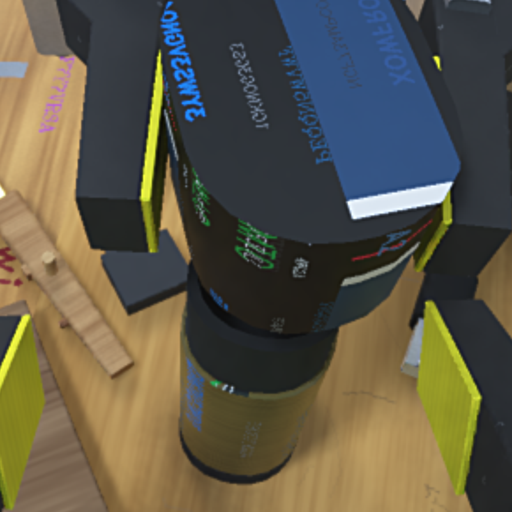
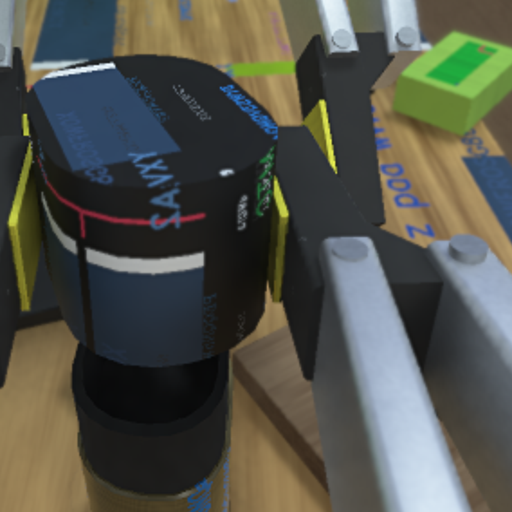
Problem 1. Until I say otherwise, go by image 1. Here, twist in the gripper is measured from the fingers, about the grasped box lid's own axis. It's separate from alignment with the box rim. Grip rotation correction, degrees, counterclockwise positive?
-17.1°
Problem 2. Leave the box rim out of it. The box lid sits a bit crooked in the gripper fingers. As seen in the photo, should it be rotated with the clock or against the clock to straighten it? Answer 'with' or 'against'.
with
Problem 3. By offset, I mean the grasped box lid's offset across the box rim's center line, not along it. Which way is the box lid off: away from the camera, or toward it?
toward
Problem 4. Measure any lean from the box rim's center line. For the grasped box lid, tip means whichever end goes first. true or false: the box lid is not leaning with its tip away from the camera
false
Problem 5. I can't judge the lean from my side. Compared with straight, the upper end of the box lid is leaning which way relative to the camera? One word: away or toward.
toward
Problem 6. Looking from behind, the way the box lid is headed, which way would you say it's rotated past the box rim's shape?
Counterclockwise.
